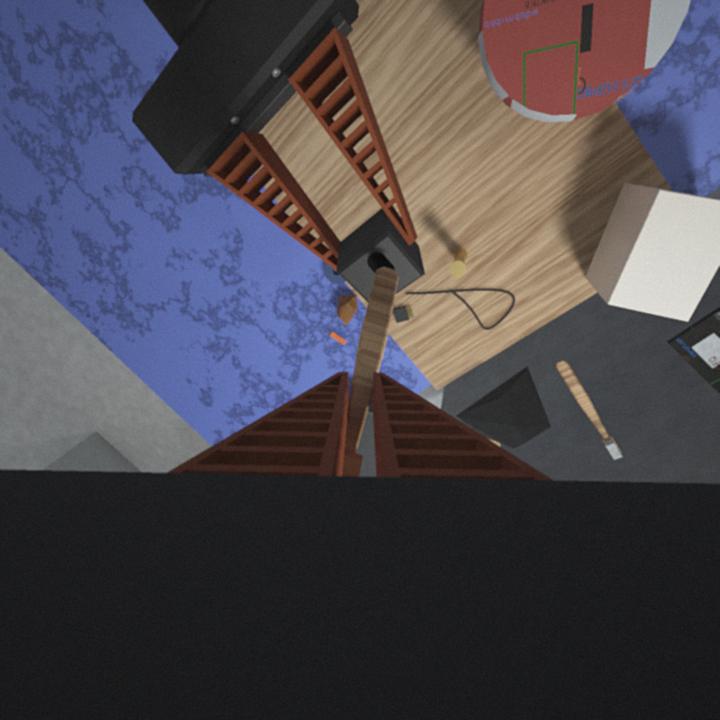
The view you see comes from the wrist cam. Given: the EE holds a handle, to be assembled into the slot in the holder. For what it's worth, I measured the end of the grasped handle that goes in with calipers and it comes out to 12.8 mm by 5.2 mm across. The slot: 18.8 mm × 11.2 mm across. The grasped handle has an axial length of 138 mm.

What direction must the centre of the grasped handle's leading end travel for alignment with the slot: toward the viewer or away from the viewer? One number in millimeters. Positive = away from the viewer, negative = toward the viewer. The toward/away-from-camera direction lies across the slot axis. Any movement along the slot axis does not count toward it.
2.9

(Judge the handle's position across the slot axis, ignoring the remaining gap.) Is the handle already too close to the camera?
Yes

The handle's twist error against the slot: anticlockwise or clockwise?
The twist error is anticlockwise.

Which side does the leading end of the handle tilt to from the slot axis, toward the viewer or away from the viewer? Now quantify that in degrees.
Toward, 7.2°

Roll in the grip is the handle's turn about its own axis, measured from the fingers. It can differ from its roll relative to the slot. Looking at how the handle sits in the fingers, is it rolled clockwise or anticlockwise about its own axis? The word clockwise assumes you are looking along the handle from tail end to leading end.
Clockwise

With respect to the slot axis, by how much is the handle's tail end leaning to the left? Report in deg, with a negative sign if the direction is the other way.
10.5
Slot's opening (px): (381, 265)
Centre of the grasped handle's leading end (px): (388, 270)
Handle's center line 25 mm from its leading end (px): (381, 300)
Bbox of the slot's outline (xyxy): [366, 252, 394, 278]
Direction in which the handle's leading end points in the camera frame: [0.18, -0.74, 0.64]
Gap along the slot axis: 11.2 mm
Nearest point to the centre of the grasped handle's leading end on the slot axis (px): (381, 275)
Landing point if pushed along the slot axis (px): (387, 260)
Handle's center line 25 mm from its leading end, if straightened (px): (390, 295)
